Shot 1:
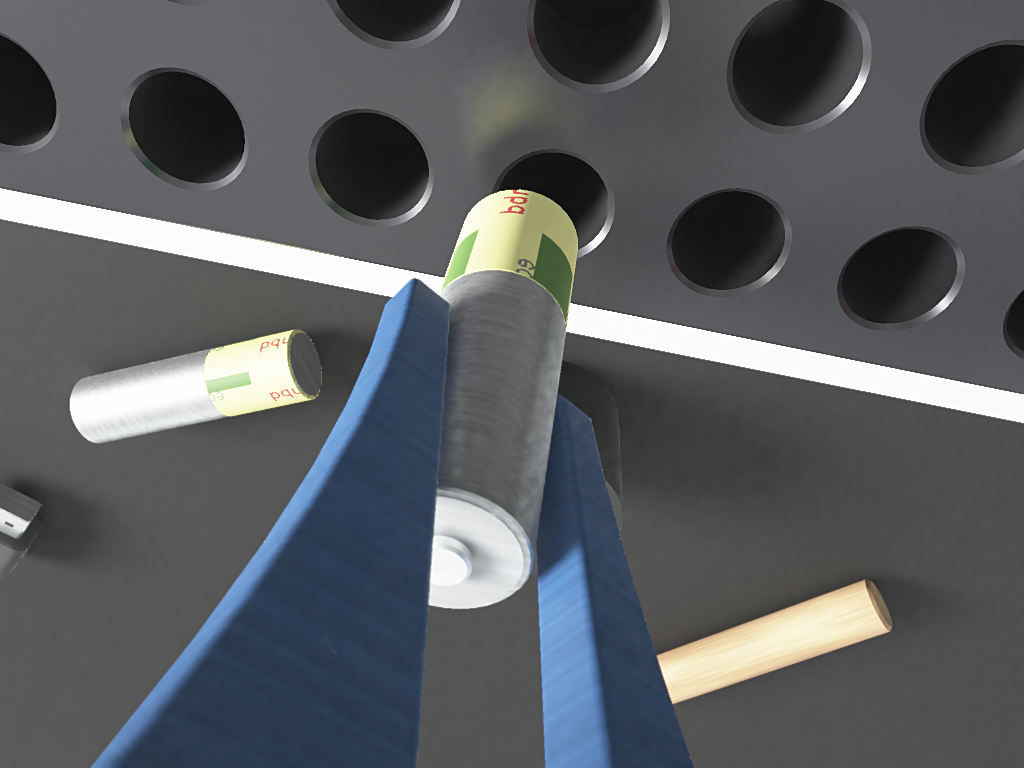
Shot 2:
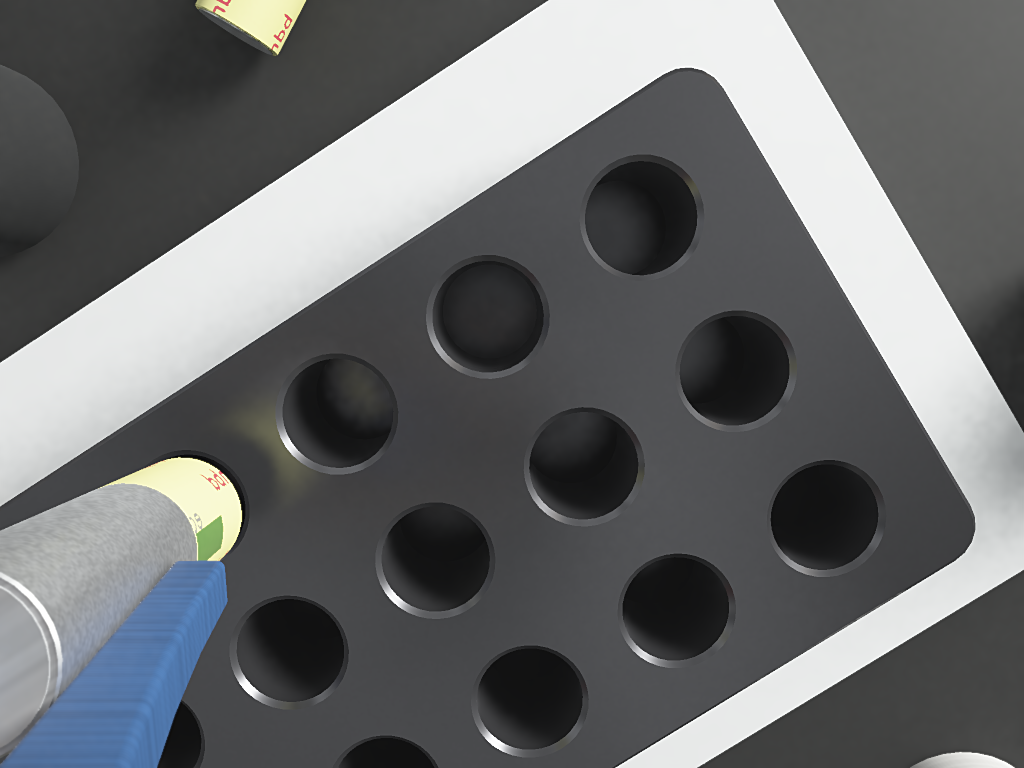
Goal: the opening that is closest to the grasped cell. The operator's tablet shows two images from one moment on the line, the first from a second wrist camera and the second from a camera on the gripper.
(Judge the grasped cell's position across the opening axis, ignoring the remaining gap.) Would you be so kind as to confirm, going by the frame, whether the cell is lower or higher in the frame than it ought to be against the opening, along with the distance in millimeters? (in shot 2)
Higher, 2.1 mm
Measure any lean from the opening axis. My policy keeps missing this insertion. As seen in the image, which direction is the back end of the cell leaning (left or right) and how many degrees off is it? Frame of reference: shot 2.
Right, 2 degrees
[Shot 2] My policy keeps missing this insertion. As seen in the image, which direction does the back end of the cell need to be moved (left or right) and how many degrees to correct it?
Left, 2 degrees
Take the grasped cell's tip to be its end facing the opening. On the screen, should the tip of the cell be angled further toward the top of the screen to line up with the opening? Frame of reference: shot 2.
Yes
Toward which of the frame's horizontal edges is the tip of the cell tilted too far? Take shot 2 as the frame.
Toward the bottom edge
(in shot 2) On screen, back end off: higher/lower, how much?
Higher, 3°
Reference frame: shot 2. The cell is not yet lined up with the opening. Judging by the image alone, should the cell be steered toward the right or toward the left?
Toward the left
